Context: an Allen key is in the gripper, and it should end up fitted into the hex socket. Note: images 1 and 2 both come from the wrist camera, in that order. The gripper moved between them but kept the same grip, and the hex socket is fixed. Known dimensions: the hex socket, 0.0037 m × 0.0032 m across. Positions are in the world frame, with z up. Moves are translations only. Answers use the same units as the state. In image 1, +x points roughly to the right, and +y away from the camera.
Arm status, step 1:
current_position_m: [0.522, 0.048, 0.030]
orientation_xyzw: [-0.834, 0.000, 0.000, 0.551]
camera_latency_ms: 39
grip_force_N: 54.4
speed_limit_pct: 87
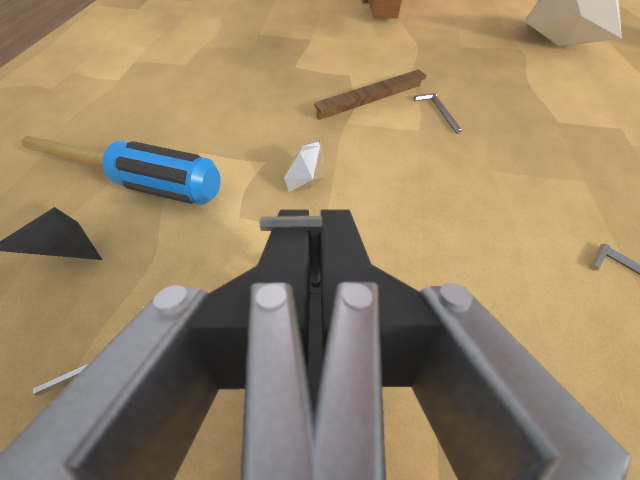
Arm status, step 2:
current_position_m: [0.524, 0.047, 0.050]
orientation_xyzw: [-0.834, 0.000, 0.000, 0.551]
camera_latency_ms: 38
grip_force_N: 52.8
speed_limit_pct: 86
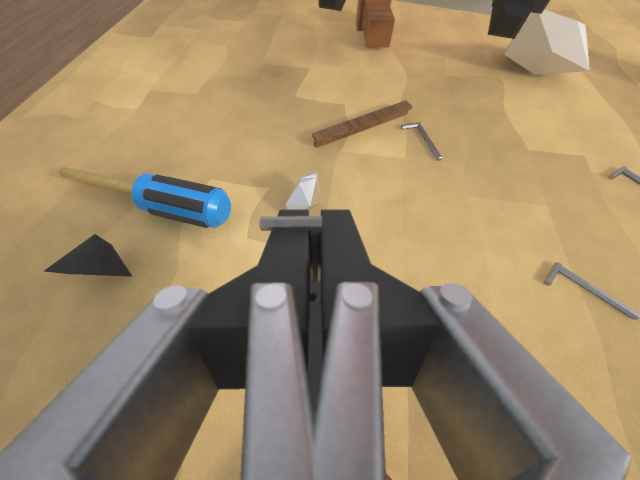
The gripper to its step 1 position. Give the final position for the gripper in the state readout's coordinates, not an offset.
[0.522, 0.048, 0.030]

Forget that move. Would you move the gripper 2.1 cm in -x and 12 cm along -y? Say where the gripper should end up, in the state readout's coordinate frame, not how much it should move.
[0.503, -0.073, 0.050]

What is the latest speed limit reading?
86%
